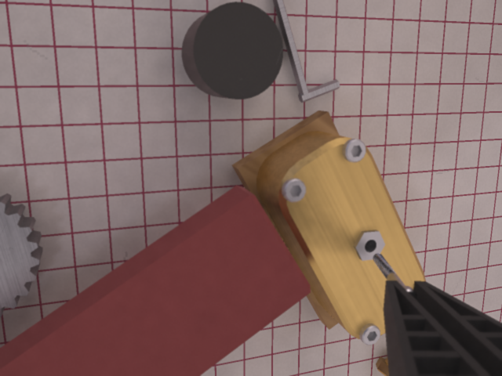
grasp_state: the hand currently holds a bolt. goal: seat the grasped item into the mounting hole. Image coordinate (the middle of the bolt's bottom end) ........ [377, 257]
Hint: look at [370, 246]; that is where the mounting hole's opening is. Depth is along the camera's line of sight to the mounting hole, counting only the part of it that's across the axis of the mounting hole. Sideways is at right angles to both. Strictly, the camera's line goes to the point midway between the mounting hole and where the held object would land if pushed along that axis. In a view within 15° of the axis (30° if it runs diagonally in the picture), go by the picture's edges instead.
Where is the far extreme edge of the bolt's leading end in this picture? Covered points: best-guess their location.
[381, 260]
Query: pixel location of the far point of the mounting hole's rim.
[375, 248]
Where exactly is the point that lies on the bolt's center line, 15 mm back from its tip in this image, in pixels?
[393, 279]
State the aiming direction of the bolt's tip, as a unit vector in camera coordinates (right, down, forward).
[0.00, -0.22, 0.97]
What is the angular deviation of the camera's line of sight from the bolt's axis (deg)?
26°
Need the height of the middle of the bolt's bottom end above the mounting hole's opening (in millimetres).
3.7 mm
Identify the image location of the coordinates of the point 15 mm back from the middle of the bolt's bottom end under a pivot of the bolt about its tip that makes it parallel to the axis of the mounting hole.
[410, 277]
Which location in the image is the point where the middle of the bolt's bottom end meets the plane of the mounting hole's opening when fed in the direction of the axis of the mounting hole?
[370, 253]
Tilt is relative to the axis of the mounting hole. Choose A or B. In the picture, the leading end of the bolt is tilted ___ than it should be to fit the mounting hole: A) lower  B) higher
B
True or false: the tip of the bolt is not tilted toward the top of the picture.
False
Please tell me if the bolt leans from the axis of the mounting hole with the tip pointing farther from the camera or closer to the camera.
farther
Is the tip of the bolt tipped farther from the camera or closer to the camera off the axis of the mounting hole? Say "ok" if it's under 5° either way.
farther
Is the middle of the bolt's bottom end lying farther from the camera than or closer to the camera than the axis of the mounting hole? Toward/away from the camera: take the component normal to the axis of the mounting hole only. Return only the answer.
farther
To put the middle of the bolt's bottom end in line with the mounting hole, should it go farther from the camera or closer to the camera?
closer
